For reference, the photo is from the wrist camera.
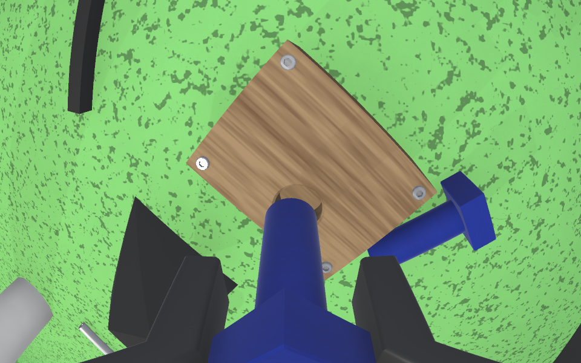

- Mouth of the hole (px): [298, 208]
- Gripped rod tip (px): [290, 219]
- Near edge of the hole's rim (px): [303, 187]
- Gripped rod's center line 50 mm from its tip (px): [290, 346]
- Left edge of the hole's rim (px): [274, 203]
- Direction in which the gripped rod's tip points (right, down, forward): [0.00, -0.48, 0.88]
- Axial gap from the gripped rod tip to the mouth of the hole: 8.9 mm
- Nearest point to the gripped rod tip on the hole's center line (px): [295, 220]
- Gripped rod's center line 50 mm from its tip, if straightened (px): [261, 332]
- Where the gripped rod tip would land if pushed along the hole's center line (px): [293, 208]
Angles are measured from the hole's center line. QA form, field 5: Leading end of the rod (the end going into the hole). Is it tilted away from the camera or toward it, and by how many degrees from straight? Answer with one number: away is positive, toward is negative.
-4°
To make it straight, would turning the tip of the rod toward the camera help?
No
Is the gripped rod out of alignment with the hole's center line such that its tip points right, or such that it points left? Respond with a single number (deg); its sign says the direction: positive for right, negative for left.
-8
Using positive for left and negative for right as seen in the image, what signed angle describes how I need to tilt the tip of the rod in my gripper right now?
-8°
